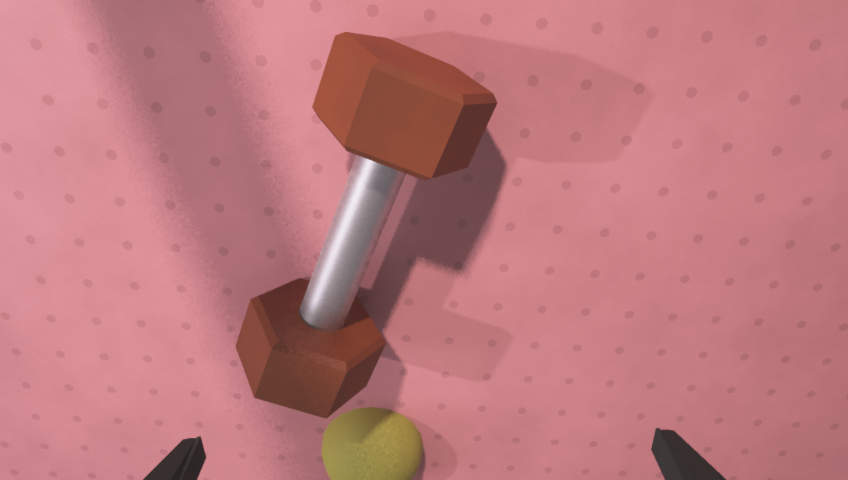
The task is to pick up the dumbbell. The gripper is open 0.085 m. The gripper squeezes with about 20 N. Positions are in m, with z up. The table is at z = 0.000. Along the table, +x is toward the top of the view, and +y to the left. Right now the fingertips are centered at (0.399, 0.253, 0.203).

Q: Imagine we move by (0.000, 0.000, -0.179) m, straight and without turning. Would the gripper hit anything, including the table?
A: No.

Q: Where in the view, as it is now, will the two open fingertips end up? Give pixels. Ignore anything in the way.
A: (331, 149) and (514, 146)
